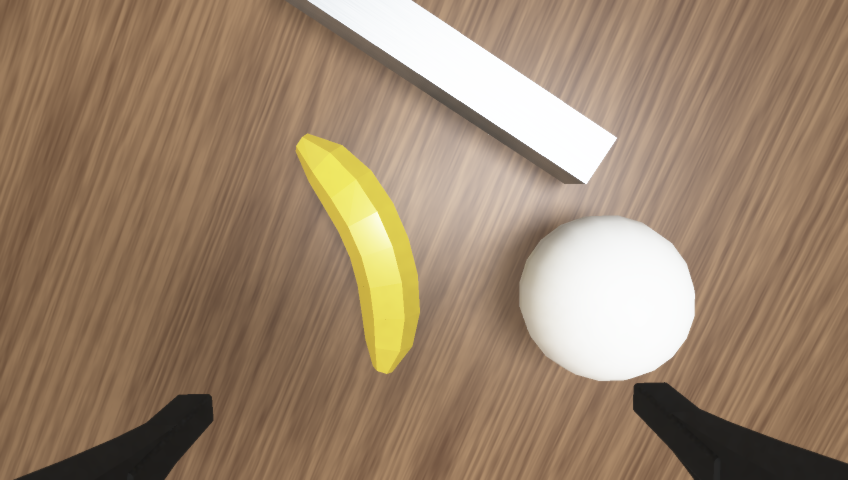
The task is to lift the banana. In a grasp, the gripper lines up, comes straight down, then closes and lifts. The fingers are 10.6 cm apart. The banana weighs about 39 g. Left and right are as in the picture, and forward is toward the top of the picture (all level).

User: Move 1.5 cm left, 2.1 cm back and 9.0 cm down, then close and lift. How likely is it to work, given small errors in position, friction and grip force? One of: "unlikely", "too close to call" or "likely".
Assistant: too close to call

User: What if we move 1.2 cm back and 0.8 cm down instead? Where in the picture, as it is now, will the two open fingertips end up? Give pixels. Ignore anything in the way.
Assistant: (228, 437) and (617, 427)

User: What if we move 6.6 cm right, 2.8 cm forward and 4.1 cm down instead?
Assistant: (460, 270) and (778, 263)

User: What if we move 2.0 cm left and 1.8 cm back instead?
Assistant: (137, 475) and (550, 464)

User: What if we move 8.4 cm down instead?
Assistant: (296, 318) and (546, 312)
